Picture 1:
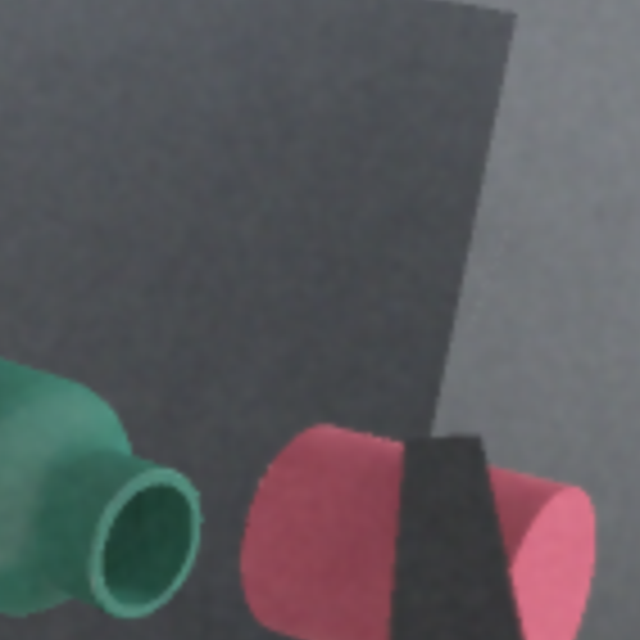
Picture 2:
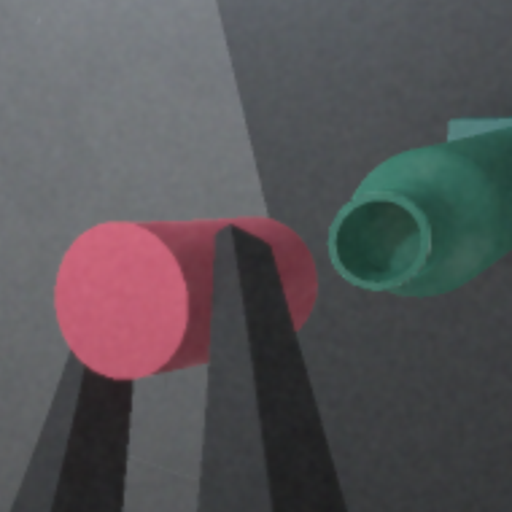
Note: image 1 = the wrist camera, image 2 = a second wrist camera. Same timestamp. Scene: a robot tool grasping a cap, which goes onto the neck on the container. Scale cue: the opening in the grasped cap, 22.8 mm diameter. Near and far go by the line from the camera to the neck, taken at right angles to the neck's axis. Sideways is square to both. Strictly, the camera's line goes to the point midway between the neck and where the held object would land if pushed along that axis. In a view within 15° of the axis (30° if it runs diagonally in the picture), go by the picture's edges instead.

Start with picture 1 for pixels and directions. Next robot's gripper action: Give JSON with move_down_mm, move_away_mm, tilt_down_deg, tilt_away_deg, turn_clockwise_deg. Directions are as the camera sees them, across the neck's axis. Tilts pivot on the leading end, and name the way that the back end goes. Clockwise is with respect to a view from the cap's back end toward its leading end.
{"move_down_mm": 9.2, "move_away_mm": 6.2, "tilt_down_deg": 3, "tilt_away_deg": -2, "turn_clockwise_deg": 0}
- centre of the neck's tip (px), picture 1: (149, 545)
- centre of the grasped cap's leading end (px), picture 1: (304, 528)
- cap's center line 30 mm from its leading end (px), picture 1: (532, 595)
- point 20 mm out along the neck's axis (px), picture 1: (261, 592)
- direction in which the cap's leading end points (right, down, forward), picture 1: [-0.86, -0.26, 0.44]
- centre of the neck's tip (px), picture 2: (377, 241)
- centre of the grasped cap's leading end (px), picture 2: (252, 282)
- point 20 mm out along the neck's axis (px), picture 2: (328, 259)
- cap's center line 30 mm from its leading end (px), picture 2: (126, 300)
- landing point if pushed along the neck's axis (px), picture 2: (327, 259)
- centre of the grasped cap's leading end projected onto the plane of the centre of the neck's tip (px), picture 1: (146, 470)
